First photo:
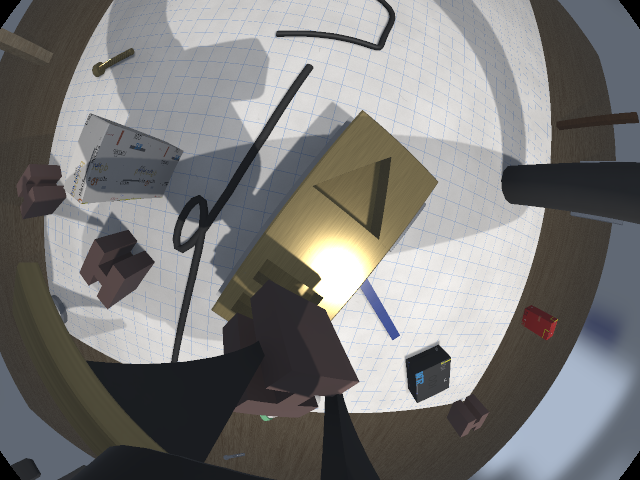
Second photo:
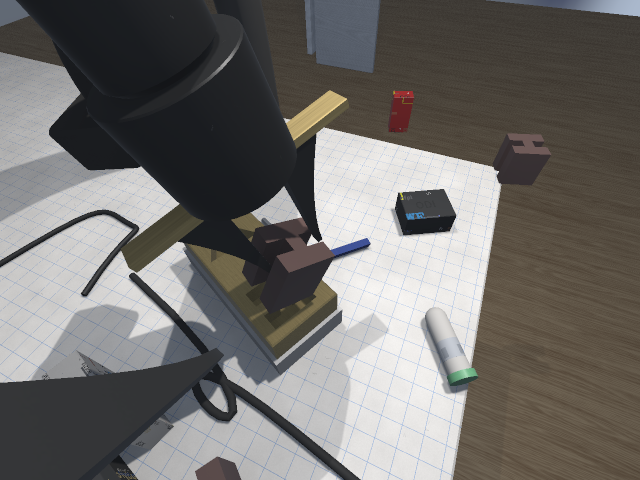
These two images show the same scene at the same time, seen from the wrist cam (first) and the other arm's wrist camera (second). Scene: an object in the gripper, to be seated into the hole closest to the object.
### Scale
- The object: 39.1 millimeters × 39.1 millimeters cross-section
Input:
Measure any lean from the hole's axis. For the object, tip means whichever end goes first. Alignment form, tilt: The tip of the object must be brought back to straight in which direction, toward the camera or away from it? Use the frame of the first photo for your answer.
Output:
The tip must be brought back 18.4° away from the camera.
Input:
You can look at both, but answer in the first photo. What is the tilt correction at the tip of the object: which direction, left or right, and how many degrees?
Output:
Right, 14.8°
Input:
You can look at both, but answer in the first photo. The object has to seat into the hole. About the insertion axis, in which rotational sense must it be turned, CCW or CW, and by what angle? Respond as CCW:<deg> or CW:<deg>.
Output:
CCW:4.2
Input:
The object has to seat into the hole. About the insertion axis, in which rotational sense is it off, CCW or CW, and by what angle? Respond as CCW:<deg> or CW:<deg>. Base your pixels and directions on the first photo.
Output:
CW:4.2
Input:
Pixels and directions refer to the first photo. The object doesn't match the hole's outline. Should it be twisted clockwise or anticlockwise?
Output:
anticlockwise
